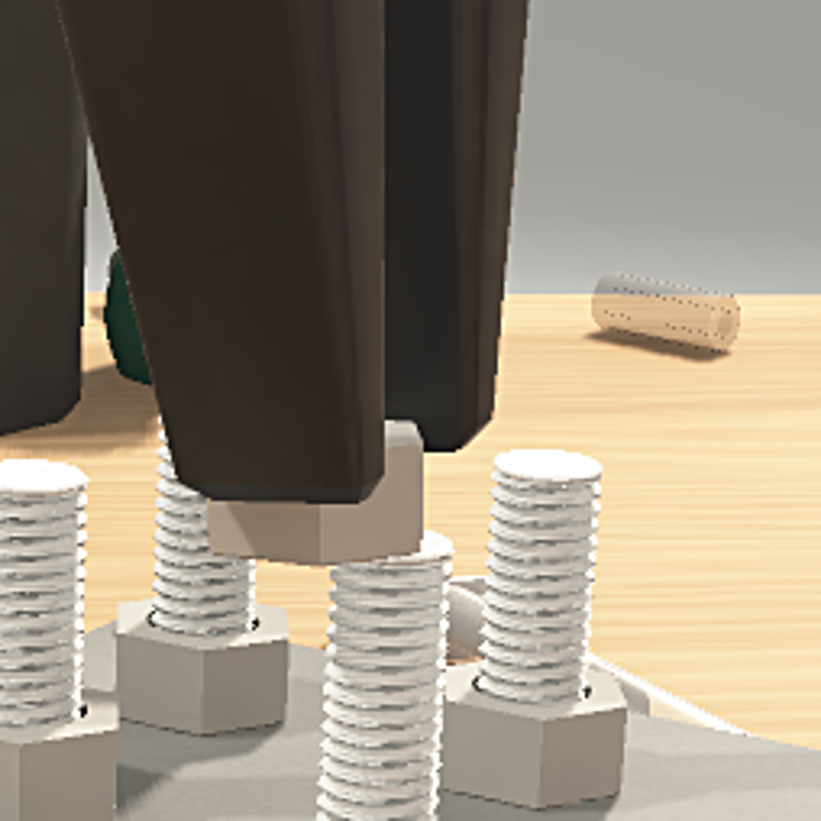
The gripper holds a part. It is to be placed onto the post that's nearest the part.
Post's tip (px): (392, 540)
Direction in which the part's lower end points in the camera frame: [-0.01, 0.97, 0.23]
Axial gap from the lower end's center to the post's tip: 2 mm
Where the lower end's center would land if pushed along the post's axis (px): (312, 563)
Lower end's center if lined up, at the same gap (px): (393, 520)
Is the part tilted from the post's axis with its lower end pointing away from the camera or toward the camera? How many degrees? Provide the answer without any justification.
4° toward
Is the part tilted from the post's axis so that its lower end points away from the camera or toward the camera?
Toward
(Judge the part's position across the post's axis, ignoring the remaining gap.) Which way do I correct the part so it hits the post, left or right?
right
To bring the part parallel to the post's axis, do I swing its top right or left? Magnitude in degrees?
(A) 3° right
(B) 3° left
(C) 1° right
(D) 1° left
A
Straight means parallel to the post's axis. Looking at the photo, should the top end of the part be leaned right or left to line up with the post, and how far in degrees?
Right, 3°
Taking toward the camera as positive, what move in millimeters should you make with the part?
-8 mm
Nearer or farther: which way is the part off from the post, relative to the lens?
Nearer
